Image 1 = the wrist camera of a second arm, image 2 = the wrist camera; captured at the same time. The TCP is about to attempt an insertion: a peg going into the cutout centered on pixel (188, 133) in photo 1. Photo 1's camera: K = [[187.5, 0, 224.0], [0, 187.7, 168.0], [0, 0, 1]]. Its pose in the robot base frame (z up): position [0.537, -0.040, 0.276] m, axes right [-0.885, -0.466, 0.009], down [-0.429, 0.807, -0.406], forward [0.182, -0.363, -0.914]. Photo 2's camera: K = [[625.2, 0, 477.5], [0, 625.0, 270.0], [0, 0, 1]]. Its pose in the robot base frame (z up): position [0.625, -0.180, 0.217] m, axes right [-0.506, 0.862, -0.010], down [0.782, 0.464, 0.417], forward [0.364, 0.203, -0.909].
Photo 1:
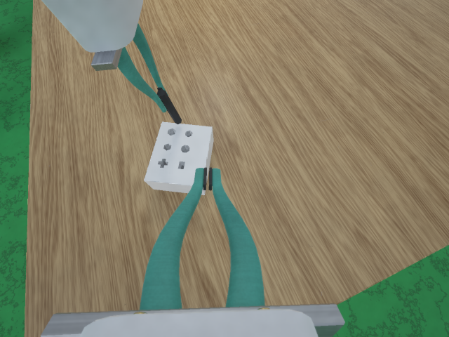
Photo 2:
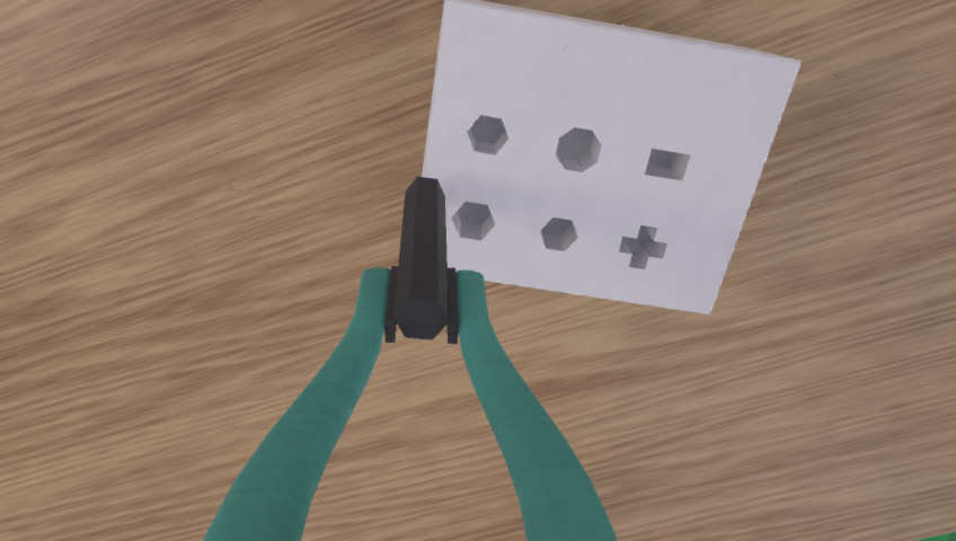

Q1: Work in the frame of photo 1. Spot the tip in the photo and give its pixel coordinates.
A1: (178, 121)
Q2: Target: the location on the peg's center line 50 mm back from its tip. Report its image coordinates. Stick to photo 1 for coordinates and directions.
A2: (164, 98)
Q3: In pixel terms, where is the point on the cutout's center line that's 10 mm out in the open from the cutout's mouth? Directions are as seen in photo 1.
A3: (187, 129)
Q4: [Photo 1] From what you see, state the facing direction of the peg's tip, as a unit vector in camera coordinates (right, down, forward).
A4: [0.12, 0.33, 0.94]
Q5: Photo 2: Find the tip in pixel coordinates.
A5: (425, 193)
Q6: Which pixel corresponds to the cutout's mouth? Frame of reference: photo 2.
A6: (487, 135)
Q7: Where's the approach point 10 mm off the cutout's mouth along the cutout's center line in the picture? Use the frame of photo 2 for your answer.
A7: (488, 143)
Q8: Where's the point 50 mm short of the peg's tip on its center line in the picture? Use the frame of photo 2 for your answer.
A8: (422, 291)
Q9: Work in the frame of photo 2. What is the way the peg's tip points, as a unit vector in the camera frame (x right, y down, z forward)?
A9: [-0.06, -0.53, 0.85]
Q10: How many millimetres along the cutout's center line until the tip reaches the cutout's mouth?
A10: 7.4 mm
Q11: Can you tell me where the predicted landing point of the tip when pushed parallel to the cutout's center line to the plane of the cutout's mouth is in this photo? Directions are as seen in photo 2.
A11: (427, 185)
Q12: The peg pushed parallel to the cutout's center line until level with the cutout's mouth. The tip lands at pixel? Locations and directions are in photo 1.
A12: (179, 124)
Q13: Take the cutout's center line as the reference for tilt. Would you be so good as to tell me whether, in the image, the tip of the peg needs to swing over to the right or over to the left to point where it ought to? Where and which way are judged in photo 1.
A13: It needs to swing 8° over to the left.
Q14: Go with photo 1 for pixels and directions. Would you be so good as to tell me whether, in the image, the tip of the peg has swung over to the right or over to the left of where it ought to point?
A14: It has swung 8° over to the right.
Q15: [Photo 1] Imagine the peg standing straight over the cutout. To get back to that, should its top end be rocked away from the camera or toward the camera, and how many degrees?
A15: Away from the camera, 2 degrees.
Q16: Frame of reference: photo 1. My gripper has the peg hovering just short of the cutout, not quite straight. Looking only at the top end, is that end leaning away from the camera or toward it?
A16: Toward the camera.
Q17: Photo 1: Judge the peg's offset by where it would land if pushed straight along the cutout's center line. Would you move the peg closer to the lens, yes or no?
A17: Yes
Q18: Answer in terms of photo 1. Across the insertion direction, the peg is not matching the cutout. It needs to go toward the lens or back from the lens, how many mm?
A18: Toward the lens, 21.3 mm.
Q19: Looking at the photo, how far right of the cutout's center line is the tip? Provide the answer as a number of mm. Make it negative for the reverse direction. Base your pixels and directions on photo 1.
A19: -9.3
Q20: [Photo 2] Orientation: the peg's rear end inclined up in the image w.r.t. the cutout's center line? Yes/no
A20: No
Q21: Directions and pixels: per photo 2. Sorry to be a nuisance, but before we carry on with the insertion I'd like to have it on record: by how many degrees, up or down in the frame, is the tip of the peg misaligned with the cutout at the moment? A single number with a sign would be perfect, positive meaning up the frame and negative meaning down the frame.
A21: +7°
